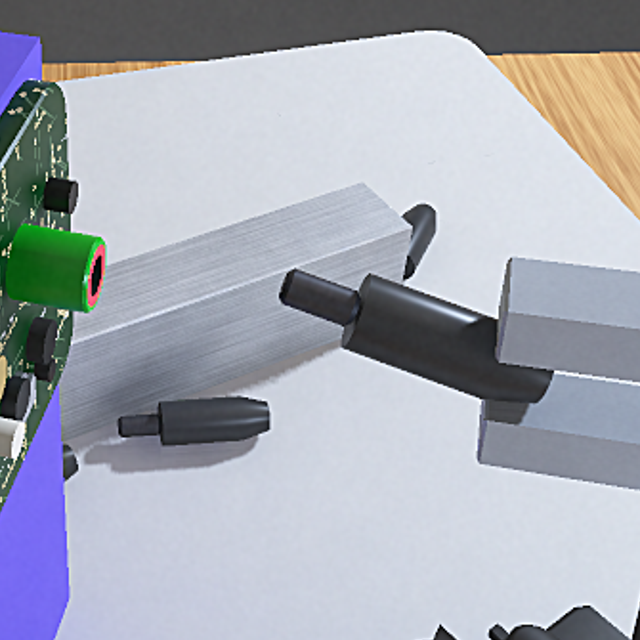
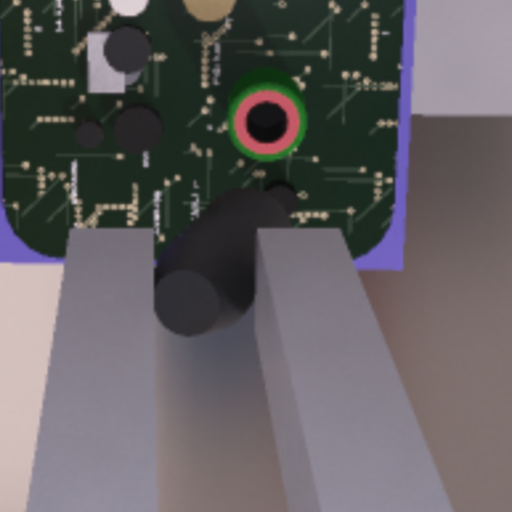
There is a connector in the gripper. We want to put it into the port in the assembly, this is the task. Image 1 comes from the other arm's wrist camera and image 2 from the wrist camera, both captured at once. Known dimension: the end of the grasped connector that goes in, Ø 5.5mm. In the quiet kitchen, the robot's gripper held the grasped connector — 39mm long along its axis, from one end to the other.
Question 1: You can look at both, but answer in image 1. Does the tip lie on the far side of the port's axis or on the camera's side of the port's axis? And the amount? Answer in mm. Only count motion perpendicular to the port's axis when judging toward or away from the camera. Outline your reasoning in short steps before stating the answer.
Image 1: tip at x=283, y=284, port at x=96, y=275
Image 2: tip at x=266, y=209, port at x=266, y=122
Let g be the gap along the axis, d the offset away from image 1's camera, and s the offset downward in image 1
s ≈ -3.5 mm
In image 1 it looks 26.8 mm out along the axis: 0.97 g + 0.23 d = 26.8
In image 2 it looks -0.6 mm across the axis (right is positive): -0.72 d - 0.7 s = -0.6
Solving: g = 26.6 mm, d = 4.2 mm
Answer: 4.2 mm to the far side
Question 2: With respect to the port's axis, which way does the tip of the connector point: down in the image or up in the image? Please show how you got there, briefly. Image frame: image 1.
Tip at x=283, y=284
30 mm back along its center line: x=482, y=356
If it were straight, that would be at x=498, y=322
The difference has a component of 37.0 px down in the image
At about 7.11 px/mm, that's 37.0 / 7.11 = 5.2 mm
Its tail end leans asin(5.2 / 30) = 10° that way, so its tip points up in the image
Answer: Up
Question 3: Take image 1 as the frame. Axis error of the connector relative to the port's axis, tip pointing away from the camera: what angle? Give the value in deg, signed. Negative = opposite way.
-9
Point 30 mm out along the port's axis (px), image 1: x=301, y=312
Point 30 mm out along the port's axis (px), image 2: x=269, y=174
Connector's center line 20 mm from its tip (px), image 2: x=228, y=253
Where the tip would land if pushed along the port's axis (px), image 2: x=264, y=160
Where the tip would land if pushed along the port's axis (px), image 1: x=106, y=253
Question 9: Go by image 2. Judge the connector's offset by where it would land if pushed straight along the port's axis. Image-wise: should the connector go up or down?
Up
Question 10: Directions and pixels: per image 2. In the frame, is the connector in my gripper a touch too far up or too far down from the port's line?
down
